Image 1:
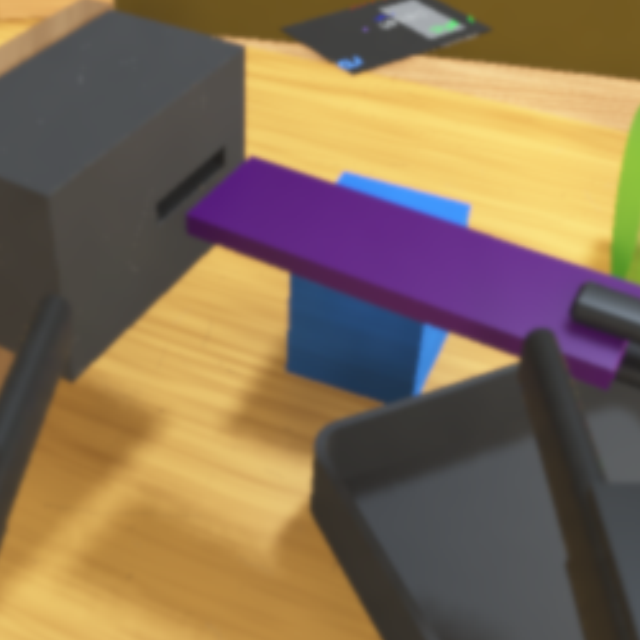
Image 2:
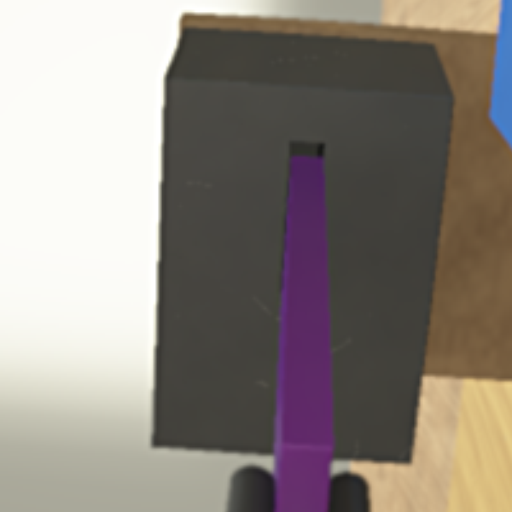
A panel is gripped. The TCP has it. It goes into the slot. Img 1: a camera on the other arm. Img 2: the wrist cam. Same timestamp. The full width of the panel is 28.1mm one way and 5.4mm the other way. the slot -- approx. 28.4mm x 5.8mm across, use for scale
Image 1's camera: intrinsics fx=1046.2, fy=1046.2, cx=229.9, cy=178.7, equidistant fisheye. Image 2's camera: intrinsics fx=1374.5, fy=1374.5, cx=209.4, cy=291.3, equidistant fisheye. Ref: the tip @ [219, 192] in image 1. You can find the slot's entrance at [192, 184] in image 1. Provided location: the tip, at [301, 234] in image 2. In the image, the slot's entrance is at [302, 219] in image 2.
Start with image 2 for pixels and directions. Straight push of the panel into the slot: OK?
Yes. It's lined up and straight, so slide it straight in.
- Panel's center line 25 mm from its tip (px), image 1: [315, 226]
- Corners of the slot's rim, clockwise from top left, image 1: [157, 204], [225, 145], [225, 165], [158, 224]
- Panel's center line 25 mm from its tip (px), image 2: [301, 292]
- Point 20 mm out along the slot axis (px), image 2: [301, 262]
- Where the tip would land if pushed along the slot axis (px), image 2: [302, 219]
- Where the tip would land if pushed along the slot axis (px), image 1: [193, 183]
